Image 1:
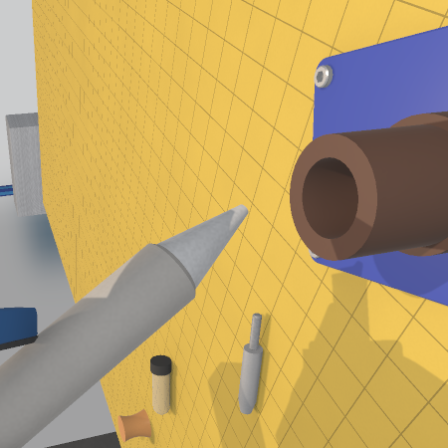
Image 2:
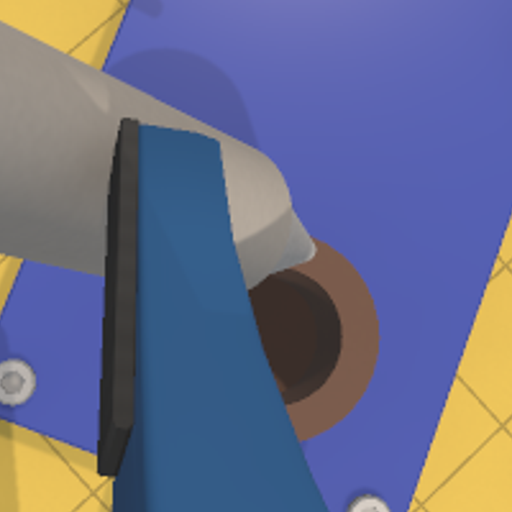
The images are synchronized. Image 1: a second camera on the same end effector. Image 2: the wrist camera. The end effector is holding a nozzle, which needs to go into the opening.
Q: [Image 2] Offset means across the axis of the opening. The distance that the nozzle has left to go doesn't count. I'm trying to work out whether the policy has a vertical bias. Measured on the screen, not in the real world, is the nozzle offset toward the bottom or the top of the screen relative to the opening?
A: Top
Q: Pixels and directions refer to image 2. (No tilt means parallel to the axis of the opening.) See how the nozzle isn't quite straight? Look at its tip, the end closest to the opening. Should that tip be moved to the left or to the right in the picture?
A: Left
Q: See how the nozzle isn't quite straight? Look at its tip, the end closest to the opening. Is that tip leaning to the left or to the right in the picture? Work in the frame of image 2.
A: Right
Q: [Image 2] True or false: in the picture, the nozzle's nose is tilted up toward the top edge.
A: False
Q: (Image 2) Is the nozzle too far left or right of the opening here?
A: right
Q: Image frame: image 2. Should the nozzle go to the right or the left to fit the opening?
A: It should go to the left.
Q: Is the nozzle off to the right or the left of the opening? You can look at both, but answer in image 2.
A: It's off to the right.
